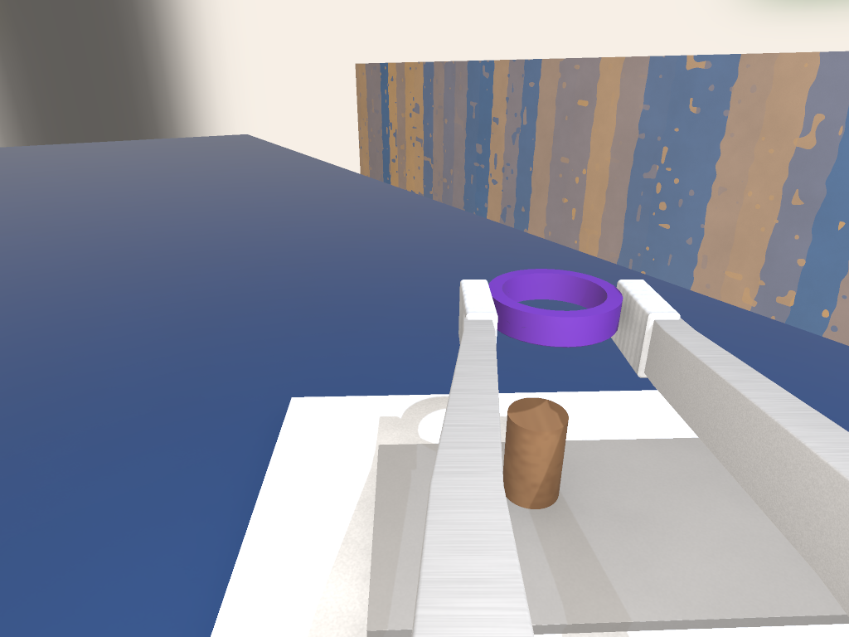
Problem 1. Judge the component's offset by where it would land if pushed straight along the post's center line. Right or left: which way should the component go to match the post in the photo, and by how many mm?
Left, 0.9 mm
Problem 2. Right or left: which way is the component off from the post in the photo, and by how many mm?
Right, 0.9 mm
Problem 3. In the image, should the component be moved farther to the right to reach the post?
No
